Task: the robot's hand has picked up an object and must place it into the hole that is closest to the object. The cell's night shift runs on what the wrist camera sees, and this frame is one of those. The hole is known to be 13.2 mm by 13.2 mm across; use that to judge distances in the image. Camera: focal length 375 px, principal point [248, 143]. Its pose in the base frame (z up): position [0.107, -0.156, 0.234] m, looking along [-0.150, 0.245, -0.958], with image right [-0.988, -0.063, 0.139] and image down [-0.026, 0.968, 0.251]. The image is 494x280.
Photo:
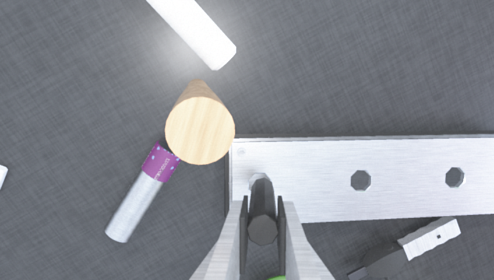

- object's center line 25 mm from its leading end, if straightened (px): [272, 200]
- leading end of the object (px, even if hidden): [262, 188]
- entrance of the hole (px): [259, 184]
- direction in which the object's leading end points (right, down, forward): [0.04, -0.12, 0.99]
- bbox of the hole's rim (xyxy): [248, 173, 270, 195]
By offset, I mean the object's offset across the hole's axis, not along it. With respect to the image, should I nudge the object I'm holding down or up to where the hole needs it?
down
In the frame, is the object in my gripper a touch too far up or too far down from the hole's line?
up
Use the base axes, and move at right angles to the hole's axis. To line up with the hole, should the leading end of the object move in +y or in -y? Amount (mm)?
+y, 1.9 mm
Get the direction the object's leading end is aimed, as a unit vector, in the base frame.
[-0.18, 0.12, -0.98]
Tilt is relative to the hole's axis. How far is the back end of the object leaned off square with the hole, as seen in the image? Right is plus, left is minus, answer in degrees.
-10°
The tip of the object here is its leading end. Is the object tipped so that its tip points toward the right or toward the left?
Its tip points toward the right.
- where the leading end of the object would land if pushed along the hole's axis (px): [257, 181]
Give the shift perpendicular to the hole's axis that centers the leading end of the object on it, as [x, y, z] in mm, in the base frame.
[-1.4, 1.9, 0.3]
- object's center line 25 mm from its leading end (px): [262, 200]
